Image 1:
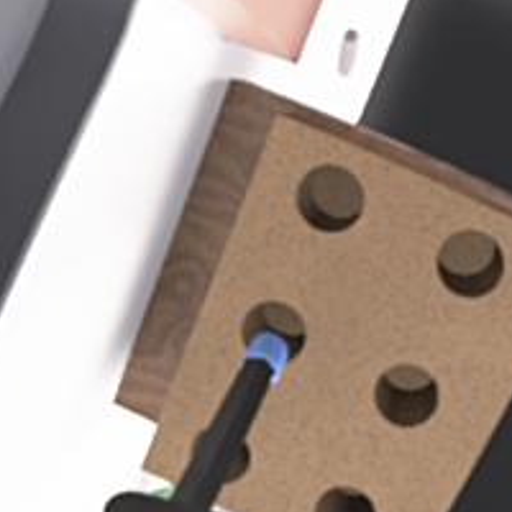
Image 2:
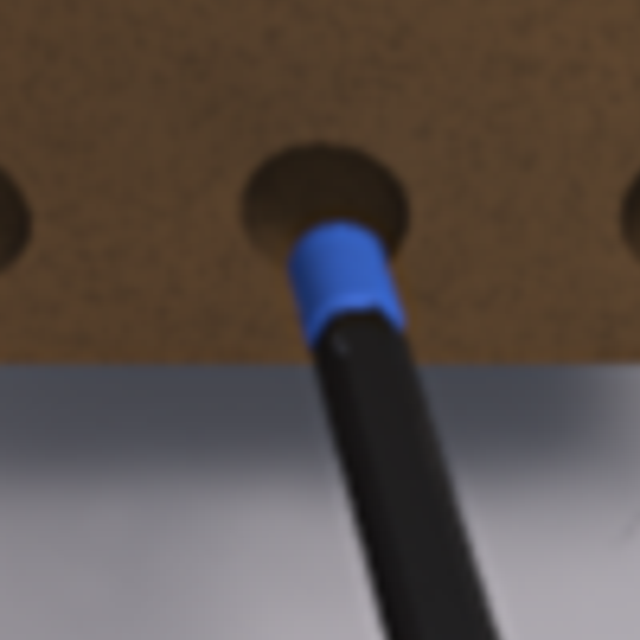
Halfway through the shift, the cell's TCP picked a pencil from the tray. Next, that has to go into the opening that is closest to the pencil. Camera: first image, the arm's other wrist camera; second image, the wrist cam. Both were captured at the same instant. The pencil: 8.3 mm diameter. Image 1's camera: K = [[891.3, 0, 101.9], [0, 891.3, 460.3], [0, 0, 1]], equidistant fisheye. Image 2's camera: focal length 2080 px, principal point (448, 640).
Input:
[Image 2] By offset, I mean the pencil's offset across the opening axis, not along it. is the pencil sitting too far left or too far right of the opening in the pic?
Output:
too far right
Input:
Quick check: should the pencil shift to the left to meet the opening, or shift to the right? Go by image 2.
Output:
It should shift to the left.
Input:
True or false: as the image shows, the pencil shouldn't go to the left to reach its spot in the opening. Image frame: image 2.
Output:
False
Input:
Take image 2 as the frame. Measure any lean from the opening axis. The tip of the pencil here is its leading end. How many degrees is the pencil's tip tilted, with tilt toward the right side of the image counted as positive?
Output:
-12°
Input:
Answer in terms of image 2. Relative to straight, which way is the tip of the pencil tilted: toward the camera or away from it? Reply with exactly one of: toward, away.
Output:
away
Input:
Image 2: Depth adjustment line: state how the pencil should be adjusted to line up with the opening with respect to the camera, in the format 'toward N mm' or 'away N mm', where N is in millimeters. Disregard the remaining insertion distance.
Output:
away 1 mm
